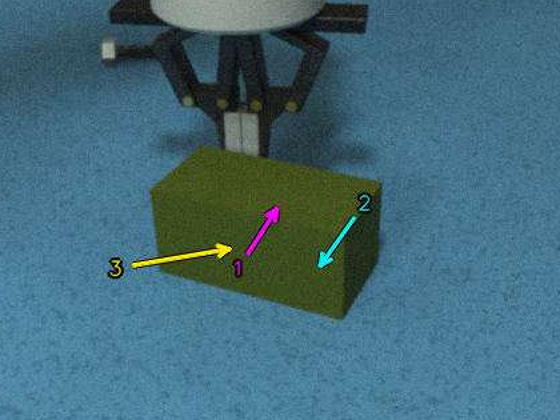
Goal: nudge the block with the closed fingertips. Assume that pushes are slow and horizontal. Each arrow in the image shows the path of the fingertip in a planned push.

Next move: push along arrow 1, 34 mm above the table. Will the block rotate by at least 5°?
Yes
